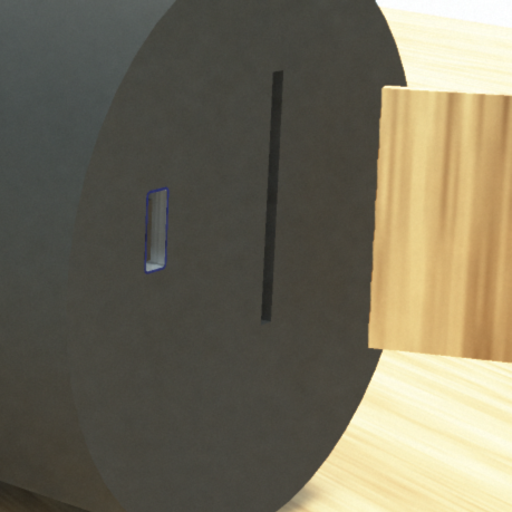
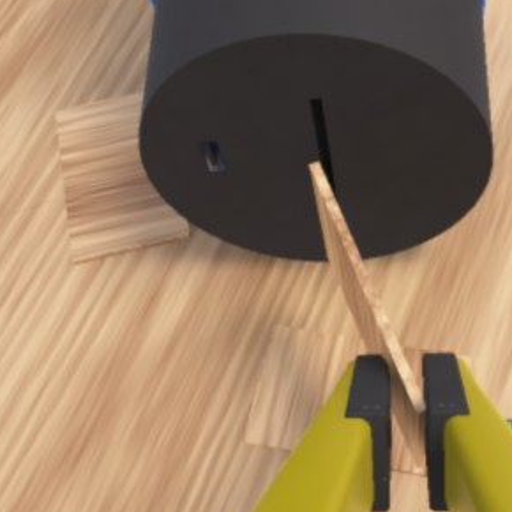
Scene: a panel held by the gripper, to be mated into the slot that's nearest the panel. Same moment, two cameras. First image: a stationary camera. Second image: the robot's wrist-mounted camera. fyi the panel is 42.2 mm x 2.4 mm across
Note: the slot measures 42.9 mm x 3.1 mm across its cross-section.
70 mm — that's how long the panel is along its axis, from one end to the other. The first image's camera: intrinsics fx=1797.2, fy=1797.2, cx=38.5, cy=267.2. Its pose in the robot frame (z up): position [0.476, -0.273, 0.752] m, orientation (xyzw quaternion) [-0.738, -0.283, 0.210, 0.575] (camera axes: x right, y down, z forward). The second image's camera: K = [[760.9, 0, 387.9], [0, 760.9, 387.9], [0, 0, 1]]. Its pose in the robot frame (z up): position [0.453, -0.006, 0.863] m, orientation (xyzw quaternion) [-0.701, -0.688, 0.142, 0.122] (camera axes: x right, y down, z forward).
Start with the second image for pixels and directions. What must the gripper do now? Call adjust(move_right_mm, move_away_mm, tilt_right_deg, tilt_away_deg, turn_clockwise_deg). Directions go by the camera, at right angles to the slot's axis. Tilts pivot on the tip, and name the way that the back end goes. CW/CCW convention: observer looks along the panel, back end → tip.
adjust(0.0, 0.0, -20, 3, 0)
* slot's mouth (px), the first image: (272, 199)
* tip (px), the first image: (375, 218)
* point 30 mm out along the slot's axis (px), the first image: (432, 228)
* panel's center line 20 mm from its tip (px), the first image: (504, 229)
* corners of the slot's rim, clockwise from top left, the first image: (273, 72), (283, 70), (271, 321), (260, 325)
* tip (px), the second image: (323, 213)
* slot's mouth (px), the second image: (324, 153)
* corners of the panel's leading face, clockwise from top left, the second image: (309, 164), (318, 161), (334, 253), (327, 256)
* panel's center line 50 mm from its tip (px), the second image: (390, 370)
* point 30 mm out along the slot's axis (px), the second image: (322, 245)
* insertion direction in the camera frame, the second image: [-0.01, -0.93, 0.37]
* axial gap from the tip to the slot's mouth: 0.0198 m
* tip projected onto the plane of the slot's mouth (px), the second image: (324, 153)
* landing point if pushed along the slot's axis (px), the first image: (271, 199)
